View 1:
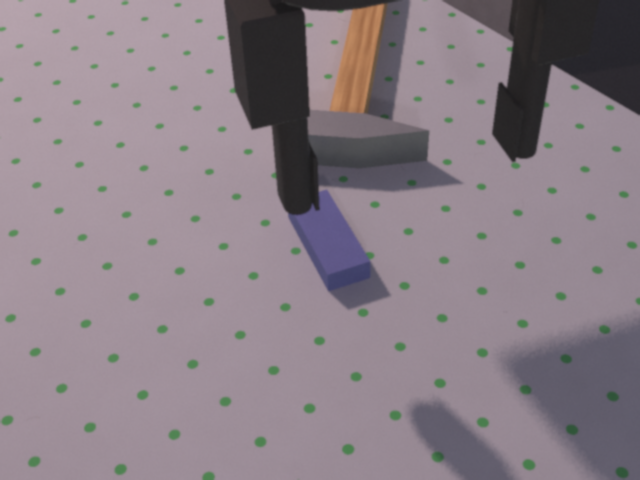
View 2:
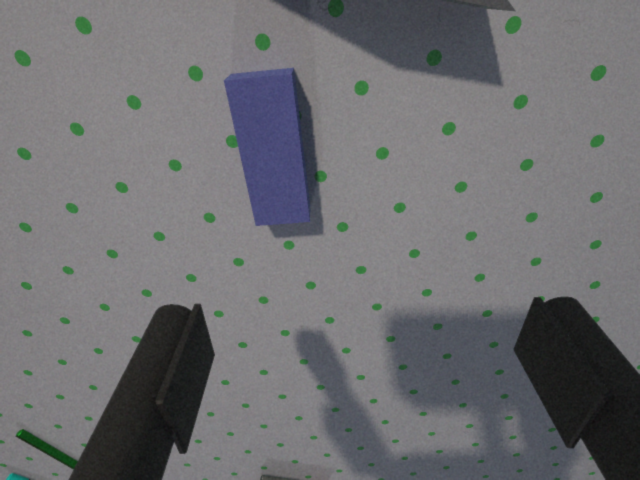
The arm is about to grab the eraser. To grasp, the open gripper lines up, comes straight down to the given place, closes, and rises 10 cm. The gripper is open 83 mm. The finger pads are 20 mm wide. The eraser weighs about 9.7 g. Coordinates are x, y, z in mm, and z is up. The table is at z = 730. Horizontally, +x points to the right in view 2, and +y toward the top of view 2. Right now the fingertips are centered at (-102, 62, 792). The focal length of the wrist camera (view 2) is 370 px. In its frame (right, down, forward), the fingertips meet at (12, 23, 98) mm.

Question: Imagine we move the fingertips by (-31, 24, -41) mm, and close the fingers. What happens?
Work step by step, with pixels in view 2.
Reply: Open fingertips: (132, 180) and (389, 174)
Their height above the table: 21 mm
Way in: clear.
Between the pads: nothing. They close 10 mm short of it.
Answer: The fingers miss it, and close on air.

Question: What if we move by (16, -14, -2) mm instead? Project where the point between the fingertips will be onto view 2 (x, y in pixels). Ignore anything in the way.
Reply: (416, 355)

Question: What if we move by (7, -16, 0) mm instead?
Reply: (386, 365)
